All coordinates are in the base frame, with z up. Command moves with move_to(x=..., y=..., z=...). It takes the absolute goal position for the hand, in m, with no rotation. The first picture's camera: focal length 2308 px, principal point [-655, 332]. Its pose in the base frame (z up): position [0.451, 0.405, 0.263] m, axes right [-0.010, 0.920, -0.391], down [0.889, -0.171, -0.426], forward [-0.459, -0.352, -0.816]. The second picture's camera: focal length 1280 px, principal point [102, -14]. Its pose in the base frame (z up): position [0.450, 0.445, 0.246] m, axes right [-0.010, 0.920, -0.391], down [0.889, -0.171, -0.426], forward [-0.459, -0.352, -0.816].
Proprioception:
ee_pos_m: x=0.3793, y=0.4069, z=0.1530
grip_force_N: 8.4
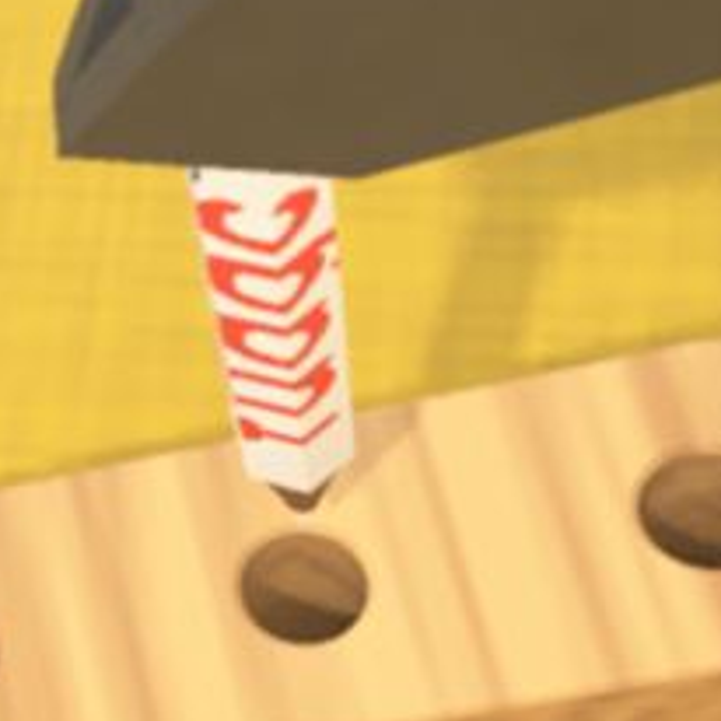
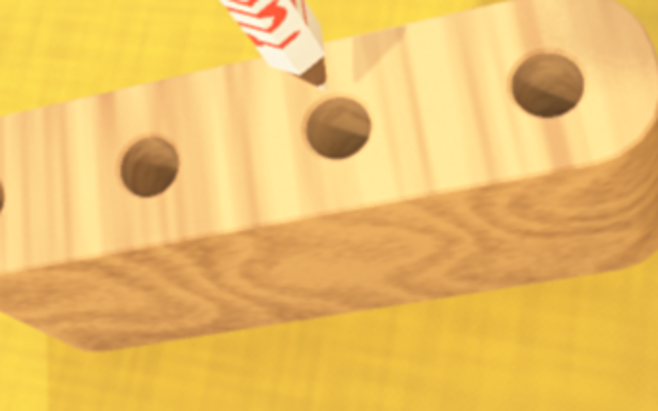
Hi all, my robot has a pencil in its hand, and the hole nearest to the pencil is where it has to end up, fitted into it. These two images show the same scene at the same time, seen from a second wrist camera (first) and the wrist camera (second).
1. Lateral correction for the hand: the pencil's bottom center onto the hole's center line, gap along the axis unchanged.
move_to(x=0.3811, y=0.4059, z=0.1530)
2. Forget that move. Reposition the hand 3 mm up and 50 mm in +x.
move_to(x=0.4293, y=0.4069, z=0.1560)
